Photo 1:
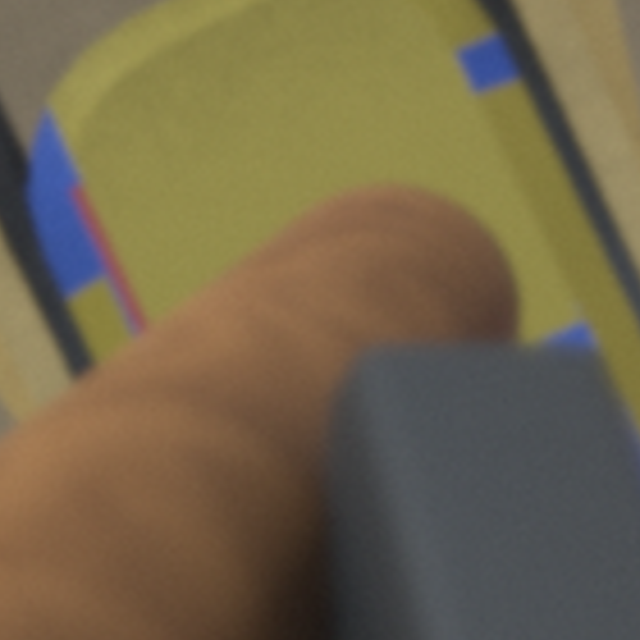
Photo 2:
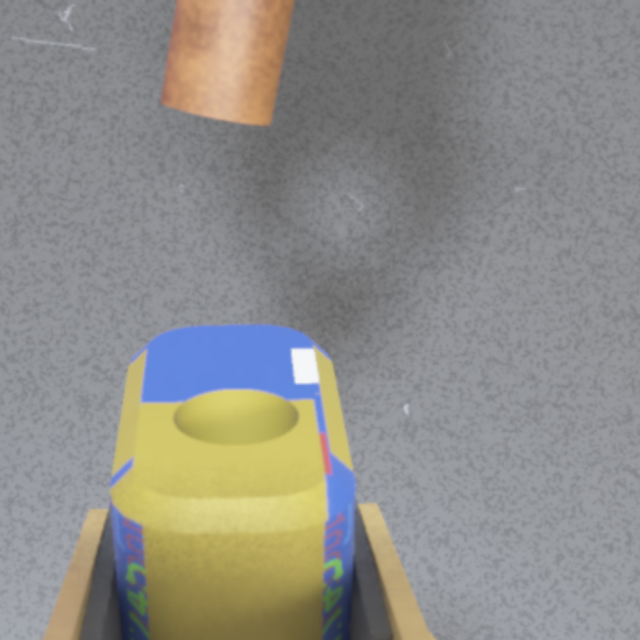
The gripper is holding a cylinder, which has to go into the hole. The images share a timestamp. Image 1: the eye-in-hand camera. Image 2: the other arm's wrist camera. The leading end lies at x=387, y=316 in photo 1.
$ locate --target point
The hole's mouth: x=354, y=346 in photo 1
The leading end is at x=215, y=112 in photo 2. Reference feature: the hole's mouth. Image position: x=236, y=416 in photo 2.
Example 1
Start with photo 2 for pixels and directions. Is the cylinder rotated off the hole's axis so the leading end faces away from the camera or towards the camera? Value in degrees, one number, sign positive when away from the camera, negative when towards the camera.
-8

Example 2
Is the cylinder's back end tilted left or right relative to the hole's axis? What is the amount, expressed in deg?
12° right

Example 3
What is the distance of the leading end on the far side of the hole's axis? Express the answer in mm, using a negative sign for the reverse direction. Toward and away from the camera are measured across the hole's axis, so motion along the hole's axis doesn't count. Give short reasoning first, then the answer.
Leading end at x=215, y=112, hole at x=236, y=416
Gap along the axis ≈ 29.0 mm
Pushed straight in, it lands at x=222, y=410
Its miss has a component of 5.9 px away from the camera
Scale that way ≈ 4.52 px/mm
Offset = 5.9 / 4.52 = 1.3 mm
=> 1.3
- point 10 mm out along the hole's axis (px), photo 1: x=349, y=332
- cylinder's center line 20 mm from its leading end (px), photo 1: x=298, y=409
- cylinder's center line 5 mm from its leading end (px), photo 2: x=226, y=53
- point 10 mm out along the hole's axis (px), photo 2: x=234, y=320
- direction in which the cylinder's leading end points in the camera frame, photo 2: [-0.19, 0.91, 0.37]
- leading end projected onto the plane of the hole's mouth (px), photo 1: x=393, y=360

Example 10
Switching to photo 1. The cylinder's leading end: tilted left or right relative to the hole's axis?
right

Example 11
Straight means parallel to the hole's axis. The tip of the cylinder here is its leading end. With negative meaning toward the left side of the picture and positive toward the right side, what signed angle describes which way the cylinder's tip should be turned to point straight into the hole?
-7°

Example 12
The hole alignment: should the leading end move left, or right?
left

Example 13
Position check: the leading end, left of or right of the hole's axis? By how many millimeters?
1.7 mm right
